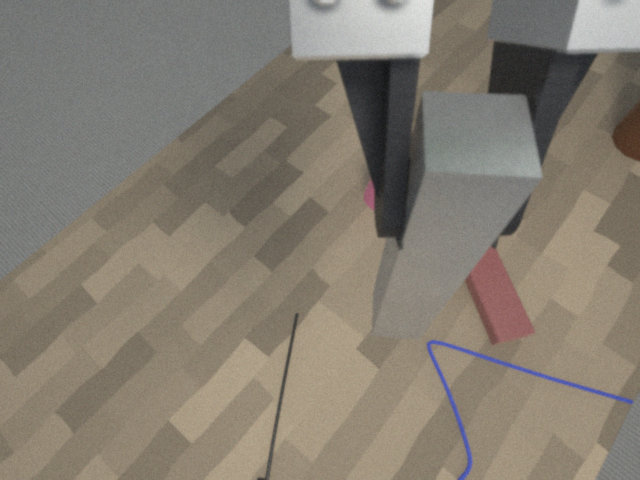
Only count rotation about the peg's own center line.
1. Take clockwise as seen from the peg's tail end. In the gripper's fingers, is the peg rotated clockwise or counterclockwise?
Clockwise
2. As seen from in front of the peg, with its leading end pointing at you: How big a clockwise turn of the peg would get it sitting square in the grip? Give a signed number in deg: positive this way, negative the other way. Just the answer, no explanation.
5
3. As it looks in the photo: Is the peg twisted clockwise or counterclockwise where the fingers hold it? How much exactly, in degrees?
Clockwise, 5°
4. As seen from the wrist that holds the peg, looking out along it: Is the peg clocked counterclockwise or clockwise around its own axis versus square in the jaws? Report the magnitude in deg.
Clockwise, 5°
